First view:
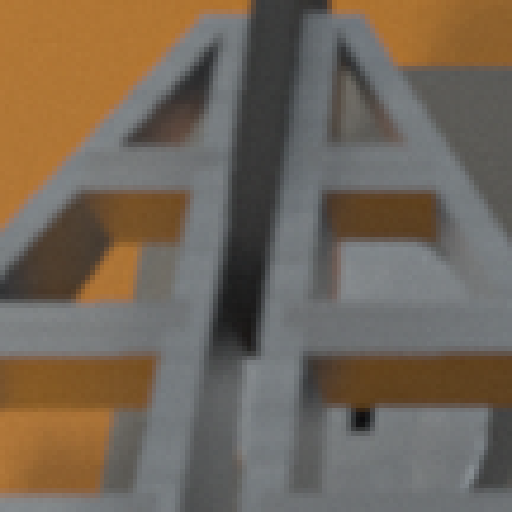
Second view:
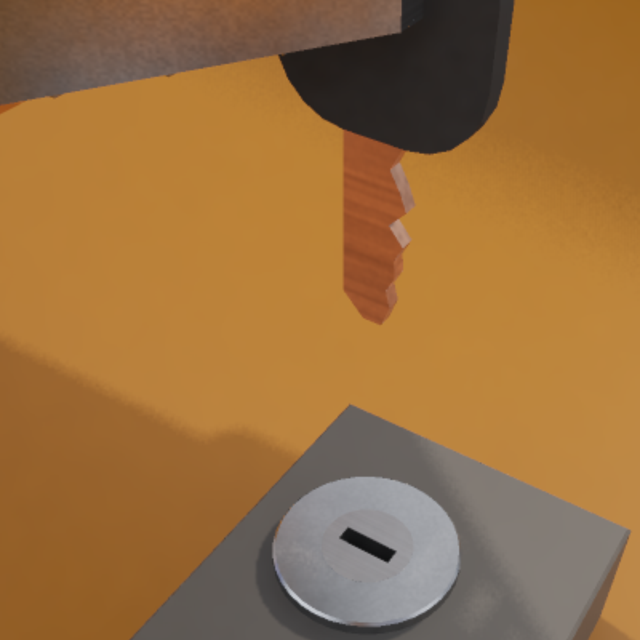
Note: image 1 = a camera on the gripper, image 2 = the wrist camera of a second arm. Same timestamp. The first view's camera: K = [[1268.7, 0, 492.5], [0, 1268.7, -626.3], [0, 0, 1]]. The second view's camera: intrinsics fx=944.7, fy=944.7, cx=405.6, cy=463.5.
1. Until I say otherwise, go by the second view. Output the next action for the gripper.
It's lined up and straight, so slide it straight in.
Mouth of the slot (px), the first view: (363, 381)
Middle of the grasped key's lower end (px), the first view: (329, 270)
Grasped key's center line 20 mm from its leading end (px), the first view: (307, 198)
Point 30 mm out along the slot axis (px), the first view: (342, 311)
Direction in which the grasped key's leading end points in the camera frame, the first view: [0.00, 0.75, 0.67]
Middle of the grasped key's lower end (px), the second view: (376, 317)
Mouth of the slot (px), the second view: (367, 544)
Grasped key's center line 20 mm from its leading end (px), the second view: (381, 164)
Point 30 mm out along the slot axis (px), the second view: (372, 402)
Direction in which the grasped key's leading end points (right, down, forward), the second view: [-0.05, 0.68, 0.73]
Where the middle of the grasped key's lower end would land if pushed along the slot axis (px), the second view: (367, 544)
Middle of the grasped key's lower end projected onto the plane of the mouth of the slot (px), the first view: (362, 382)
